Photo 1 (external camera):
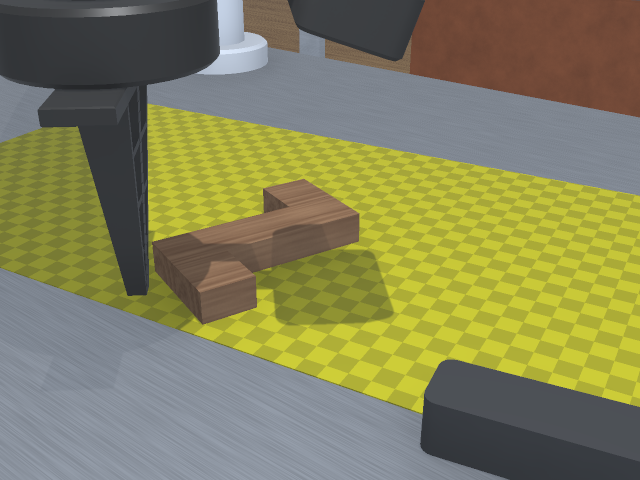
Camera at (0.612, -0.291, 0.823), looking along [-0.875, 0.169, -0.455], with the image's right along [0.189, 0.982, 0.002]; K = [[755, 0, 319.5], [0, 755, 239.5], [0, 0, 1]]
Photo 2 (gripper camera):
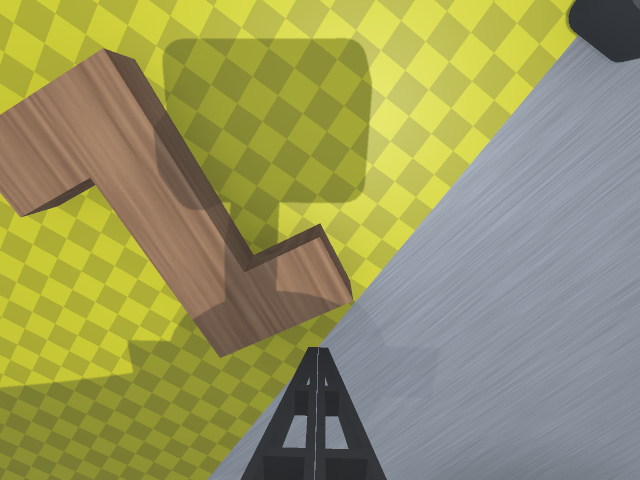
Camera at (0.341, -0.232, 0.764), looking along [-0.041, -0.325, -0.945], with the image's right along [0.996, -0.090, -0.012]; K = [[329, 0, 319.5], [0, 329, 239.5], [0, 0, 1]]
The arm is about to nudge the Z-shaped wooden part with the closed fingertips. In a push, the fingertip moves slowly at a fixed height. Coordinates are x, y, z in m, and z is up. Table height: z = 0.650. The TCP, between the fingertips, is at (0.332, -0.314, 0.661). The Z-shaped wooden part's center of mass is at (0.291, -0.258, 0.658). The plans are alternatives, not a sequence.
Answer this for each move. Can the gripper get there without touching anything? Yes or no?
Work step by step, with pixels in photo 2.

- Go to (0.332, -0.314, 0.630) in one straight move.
Path of the gripper's tip: (317, 356) to (319, 312)
Height above the table: 0.011 m to -0.020 m
After 0.012 m, a finger hits the table at (318, 329).
Answer: No

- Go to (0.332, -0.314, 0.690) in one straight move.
Path of the gripper's tip: (317, 356) to (316, 421)
Height above the table: 0.011 m to 0.040 m
Nothing is in the way.
Answer: Yes

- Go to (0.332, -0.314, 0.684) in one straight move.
Path of the gripper's tip: (317, 356) to (316, 406)
Height above the table: 0.011 m to 0.034 m
Nothing is in the way.
Answer: Yes

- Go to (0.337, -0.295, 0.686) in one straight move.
Path of the gripper's tip: (317, 356) to (328, 358)
Height above the table: 0.011 m to 0.036 m
Nothing is in the way.
Answer: Yes
